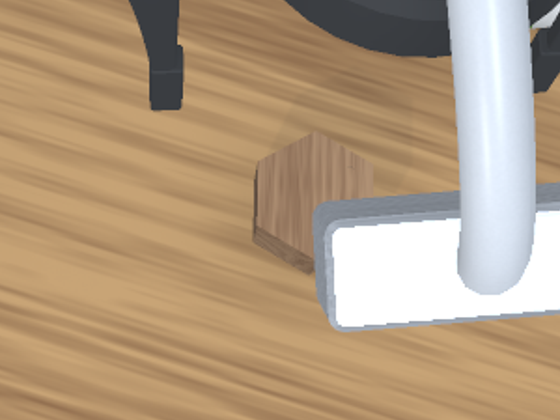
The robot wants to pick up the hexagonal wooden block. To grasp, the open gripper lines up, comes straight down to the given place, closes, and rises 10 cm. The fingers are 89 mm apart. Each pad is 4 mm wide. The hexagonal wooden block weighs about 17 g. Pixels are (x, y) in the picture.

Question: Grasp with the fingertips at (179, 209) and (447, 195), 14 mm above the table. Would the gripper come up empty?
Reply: No.
